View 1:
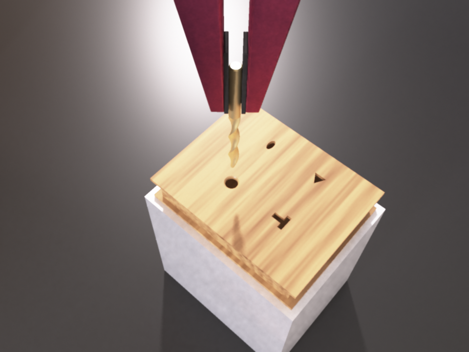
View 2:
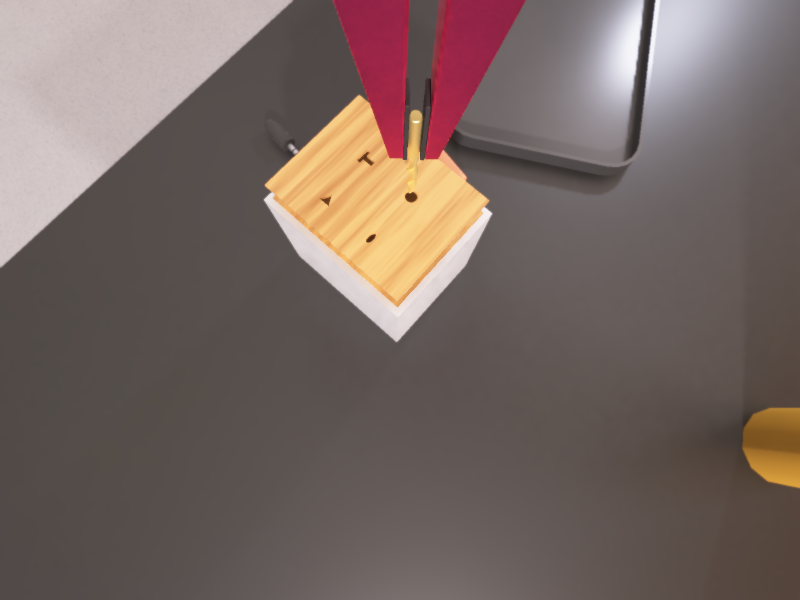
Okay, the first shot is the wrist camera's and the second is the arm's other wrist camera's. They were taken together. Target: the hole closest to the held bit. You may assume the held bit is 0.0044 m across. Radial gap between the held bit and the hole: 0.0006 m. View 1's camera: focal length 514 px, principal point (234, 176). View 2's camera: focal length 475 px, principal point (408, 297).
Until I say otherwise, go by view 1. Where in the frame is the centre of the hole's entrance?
(231, 182)
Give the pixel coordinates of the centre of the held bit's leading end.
(233, 163)
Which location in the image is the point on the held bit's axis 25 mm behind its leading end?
(234, 123)
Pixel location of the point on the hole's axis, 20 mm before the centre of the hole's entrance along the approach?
(232, 155)
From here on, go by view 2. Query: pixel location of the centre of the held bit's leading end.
(410, 188)
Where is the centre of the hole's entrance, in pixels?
(411, 195)
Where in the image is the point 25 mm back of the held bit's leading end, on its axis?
(412, 159)
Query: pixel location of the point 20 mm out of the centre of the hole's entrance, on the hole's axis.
(412, 174)
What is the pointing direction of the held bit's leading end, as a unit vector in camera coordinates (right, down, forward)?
[-0.02, 0.19, 0.98]
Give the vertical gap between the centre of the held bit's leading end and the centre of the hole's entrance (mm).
11.4
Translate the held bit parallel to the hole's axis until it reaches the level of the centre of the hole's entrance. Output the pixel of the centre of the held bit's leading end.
(409, 199)
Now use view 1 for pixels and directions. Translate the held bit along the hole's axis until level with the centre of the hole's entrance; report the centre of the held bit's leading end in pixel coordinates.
(232, 178)
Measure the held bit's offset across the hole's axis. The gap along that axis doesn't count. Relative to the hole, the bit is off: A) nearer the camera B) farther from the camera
B
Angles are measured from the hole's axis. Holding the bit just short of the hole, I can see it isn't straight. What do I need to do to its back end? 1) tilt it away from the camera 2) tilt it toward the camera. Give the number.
2
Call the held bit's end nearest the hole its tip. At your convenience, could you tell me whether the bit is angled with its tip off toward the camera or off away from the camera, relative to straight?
Toward
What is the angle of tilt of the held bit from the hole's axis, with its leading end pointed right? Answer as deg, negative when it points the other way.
0
